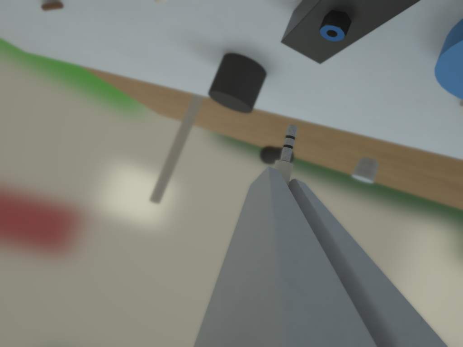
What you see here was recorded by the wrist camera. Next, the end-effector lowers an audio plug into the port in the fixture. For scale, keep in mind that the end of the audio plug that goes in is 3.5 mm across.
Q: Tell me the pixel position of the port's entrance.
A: (332, 33)

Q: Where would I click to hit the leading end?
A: (292, 126)

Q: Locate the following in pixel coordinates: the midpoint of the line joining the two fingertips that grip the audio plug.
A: (277, 182)

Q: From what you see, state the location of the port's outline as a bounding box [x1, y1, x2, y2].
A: [326, 29, 337, 37]

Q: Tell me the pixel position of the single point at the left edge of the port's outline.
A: (326, 31)

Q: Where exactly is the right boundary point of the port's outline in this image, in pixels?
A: (337, 35)

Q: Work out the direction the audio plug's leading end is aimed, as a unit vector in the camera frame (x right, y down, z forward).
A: [0.25, -0.96, 0.13]

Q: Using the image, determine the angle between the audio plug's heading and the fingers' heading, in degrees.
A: 42.4°

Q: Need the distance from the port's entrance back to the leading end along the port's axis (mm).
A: 38.2 mm

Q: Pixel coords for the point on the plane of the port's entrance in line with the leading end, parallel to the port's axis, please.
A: (331, 31)

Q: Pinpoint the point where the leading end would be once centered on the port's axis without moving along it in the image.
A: (294, 127)

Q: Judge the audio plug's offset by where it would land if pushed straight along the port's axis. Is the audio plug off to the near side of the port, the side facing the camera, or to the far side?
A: near

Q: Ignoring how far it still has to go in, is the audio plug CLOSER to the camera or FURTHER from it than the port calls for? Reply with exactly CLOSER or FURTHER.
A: CLOSER

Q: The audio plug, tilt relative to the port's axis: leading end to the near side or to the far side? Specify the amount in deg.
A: Far side, 3.6°

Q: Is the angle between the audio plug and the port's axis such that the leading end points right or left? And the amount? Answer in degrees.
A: Left, 8.4°

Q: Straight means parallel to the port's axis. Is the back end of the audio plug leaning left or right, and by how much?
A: Right, 8.4°

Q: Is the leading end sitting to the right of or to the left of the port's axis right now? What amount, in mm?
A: Left, 0.6 mm

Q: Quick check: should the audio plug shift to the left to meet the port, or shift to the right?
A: It should shift to the right.
